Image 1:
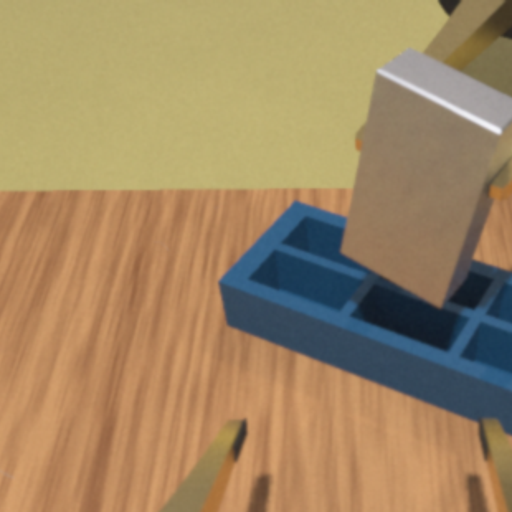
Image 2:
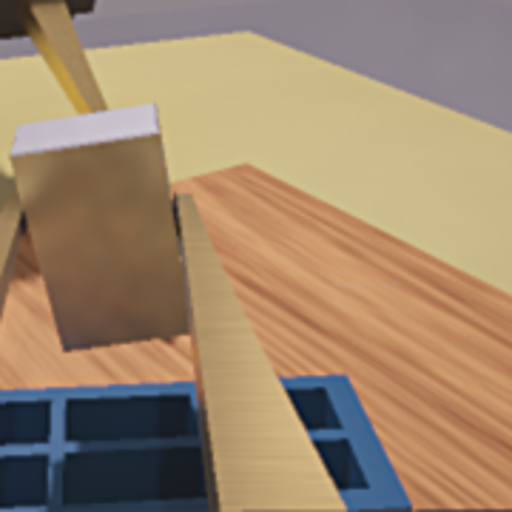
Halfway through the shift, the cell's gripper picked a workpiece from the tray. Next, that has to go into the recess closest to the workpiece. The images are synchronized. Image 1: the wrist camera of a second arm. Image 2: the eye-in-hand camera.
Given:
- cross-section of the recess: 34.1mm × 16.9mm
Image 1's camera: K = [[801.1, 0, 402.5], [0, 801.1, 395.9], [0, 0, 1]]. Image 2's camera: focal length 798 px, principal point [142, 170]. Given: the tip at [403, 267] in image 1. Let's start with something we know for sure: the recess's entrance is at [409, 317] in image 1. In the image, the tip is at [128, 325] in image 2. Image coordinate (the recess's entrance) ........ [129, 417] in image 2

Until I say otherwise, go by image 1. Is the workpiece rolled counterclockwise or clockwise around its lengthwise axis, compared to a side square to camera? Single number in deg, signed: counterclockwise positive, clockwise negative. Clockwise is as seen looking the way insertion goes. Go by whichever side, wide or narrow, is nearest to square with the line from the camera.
-19.3
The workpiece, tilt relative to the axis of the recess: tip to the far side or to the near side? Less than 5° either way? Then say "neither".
neither
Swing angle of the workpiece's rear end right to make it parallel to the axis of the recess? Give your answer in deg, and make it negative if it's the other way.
-10.7
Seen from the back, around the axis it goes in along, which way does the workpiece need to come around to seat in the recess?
Counterclockwise
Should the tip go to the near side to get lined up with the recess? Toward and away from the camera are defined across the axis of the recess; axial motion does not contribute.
No
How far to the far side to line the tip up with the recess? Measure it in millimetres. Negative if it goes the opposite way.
5.0
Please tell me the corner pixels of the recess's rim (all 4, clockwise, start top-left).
[373, 283], [470, 317], [448, 353], [348, 316]
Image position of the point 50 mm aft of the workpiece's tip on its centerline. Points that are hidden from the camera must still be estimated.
[446, 111]
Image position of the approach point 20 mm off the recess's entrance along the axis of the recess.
[411, 268]
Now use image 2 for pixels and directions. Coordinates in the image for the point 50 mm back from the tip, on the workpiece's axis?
[90, 152]
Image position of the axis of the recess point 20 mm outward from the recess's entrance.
[129, 353]
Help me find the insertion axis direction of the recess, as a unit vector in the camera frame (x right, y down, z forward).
[0.00, 0.92, 0.39]
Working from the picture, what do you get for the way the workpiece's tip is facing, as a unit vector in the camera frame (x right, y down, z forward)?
[0.16, 0.87, 0.46]
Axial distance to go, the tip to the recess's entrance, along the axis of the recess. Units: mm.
24.8 mm
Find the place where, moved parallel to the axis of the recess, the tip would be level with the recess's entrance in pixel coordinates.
[128, 403]
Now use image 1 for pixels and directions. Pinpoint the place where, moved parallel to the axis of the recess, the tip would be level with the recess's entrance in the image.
[401, 328]
